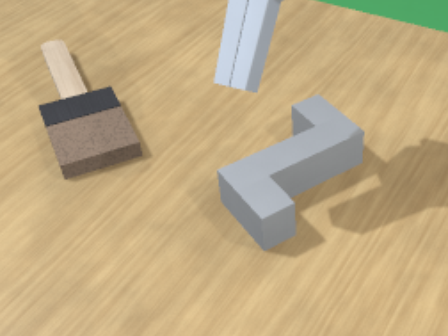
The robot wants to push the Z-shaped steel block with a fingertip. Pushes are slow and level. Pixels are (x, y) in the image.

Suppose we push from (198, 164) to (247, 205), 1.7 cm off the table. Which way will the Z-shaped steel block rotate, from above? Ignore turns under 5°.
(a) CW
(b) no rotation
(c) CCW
c
